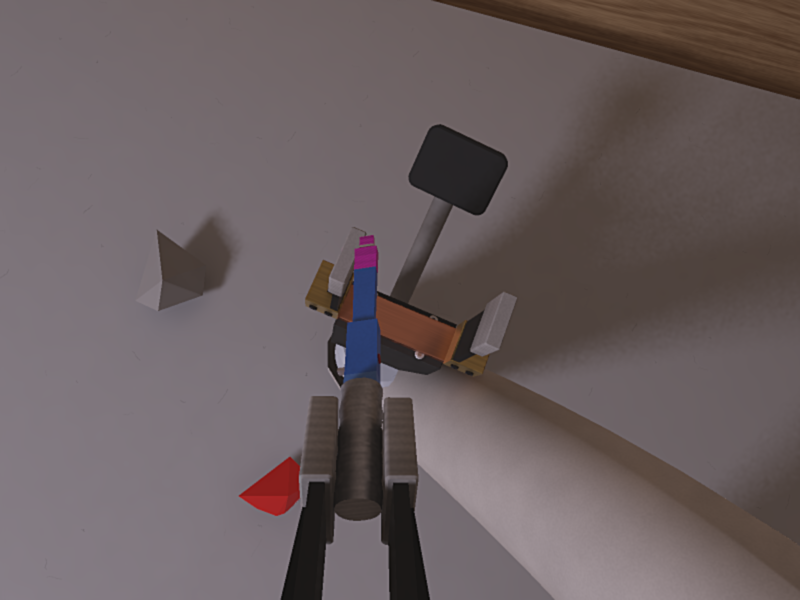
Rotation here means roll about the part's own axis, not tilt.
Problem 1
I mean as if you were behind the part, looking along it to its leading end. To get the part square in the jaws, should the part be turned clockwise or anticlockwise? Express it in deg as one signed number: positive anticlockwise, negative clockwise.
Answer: -13.3
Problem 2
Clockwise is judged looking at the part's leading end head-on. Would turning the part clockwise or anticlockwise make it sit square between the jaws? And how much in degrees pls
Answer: anticlockwise, 13.3 degrees
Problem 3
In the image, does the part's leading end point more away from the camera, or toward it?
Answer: away
